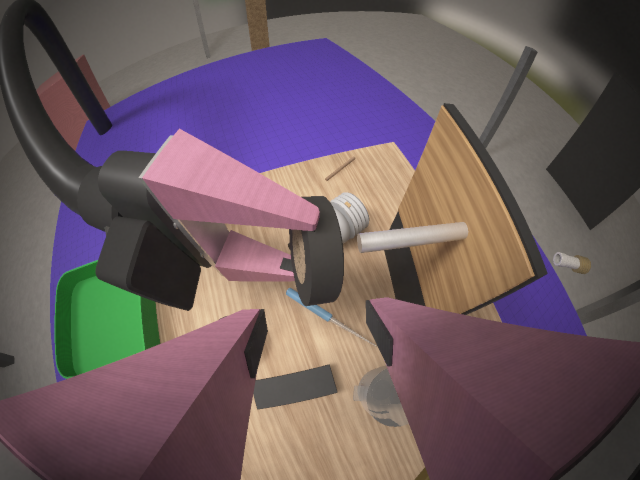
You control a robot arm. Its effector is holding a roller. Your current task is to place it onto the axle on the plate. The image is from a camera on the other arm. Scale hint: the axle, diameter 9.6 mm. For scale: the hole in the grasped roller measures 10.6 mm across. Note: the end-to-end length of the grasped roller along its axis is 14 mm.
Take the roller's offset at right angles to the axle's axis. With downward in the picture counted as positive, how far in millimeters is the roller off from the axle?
+1.0 mm
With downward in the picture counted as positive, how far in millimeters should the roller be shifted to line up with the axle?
-1.0 mm
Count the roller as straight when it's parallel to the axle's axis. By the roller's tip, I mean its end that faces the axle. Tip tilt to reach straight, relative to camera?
11° toward the camera.
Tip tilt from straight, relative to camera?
11° away from the camera.
